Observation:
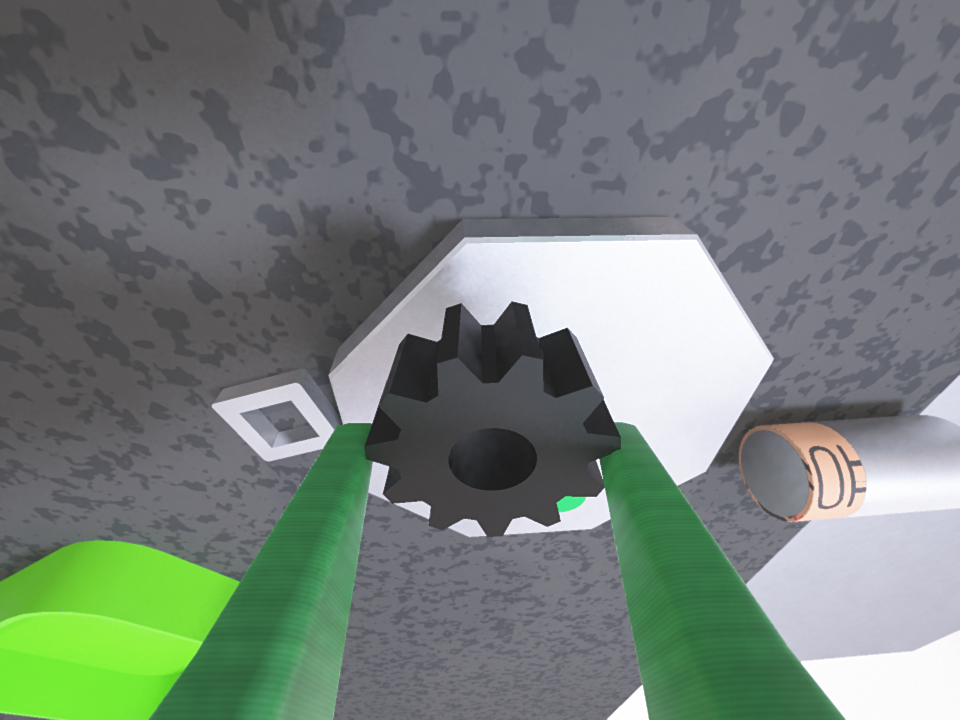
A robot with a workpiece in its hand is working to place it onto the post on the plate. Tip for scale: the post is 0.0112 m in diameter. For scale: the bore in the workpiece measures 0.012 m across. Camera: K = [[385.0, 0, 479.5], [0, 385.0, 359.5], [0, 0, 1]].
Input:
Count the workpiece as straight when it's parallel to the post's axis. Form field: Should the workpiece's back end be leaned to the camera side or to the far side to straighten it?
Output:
The back end should be leaned 6° to the far side.

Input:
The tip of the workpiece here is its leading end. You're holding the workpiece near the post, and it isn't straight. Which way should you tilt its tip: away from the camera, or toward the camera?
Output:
toward

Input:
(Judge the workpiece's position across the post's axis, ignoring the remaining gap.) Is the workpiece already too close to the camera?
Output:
Yes

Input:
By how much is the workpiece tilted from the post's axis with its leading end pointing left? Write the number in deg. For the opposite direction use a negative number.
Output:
-2

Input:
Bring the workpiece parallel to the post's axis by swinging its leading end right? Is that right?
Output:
no
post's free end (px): [563, 499]
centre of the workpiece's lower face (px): [489, 393]
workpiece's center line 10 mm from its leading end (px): [491, 435]
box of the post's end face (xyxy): [540, 486, 586, 512]
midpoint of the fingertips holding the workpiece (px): [486, 429]
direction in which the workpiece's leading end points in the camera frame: [-0.01, -0.54, 0.84]
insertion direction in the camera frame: [-0.07, -0.61, 0.79]
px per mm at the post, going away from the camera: 2.2
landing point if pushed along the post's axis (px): [487, 378]
